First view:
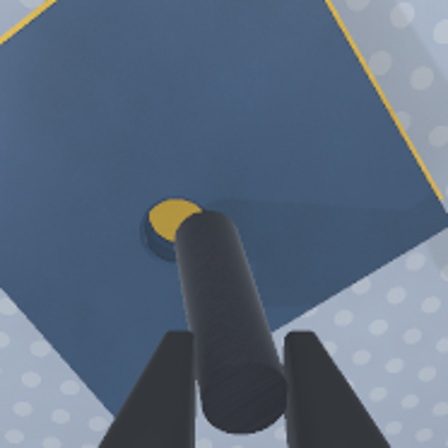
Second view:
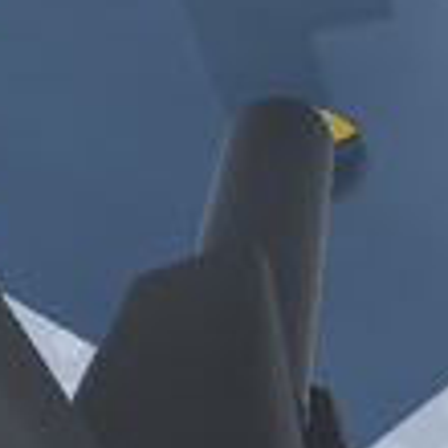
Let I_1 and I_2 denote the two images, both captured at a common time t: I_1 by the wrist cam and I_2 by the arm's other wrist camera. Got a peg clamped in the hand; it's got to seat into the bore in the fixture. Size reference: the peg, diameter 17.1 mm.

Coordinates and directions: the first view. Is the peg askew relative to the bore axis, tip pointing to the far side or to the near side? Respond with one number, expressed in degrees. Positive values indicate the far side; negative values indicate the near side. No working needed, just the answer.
-6
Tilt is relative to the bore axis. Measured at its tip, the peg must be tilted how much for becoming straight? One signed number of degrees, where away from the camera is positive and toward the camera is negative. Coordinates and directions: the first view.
+6°
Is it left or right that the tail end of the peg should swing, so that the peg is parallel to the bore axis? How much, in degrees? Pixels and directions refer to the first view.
8° left
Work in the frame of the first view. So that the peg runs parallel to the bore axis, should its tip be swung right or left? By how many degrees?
8° right
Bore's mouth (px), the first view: (176, 233)
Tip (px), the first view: (206, 240)
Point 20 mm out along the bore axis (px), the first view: (173, 260)
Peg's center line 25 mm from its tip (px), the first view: (218, 288)
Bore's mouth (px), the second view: (307, 158)
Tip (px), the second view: (279, 147)
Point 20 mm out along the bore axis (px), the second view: (290, 236)
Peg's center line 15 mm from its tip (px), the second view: (270, 194)
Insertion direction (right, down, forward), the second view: [0.19, -0.66, 0.73]
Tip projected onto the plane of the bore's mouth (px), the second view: (286, 119)
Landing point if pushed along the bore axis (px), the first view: (206, 230)
